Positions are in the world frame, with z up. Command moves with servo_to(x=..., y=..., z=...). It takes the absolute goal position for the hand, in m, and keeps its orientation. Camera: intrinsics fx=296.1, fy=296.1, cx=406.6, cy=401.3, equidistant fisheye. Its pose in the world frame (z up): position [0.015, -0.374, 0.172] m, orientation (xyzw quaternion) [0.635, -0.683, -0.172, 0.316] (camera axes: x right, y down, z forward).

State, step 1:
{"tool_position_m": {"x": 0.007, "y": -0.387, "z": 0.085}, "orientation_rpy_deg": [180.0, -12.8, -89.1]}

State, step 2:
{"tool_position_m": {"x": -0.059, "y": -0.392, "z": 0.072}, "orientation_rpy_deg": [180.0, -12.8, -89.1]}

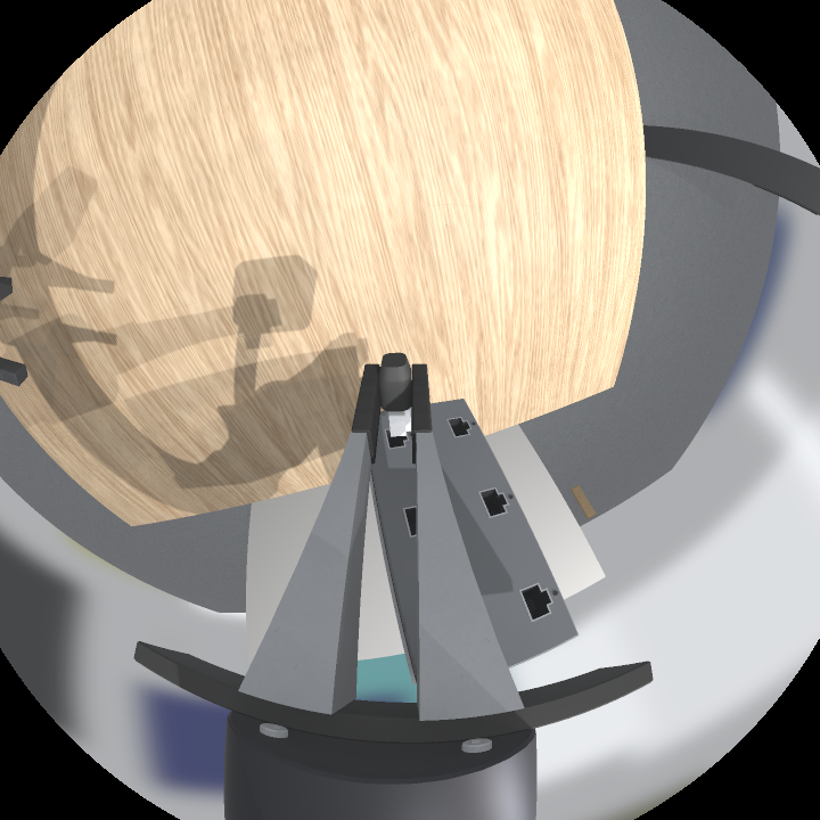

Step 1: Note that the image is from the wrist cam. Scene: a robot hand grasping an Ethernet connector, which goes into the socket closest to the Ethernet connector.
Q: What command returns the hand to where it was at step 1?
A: servo_to(x=0.007, y=-0.387, z=0.085)
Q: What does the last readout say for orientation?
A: [180.0, -12.8, -89.1]
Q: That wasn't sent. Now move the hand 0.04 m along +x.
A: servo_to(x=-0.019, y=-0.392, z=0.072)
